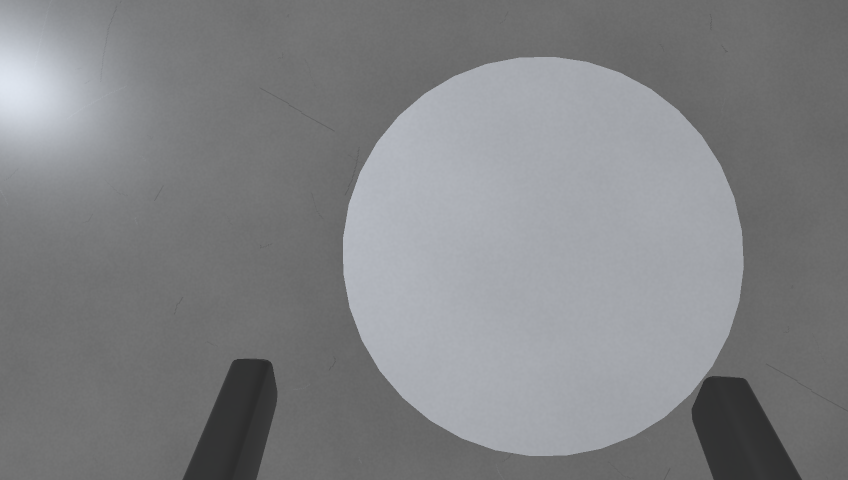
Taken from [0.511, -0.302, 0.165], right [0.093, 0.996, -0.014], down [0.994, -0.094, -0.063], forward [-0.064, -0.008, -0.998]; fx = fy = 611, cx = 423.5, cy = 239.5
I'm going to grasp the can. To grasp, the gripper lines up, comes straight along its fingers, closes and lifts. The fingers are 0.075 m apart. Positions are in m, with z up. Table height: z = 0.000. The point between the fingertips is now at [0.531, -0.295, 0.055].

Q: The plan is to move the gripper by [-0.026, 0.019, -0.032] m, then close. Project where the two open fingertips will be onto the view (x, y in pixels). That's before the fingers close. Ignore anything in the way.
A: [383, 236] and [706, 247]

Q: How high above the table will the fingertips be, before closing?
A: 0.023 m

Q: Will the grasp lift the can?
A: No.

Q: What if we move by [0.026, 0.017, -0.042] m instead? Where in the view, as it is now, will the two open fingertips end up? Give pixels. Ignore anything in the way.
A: [397, 450] and [706, 463]

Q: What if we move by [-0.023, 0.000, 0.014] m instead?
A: [241, 245] and [717, 262]

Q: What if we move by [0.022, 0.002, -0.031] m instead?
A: [326, 453] and [658, 466]

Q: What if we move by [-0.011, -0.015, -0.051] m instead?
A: [265, 310] and [551, 321]
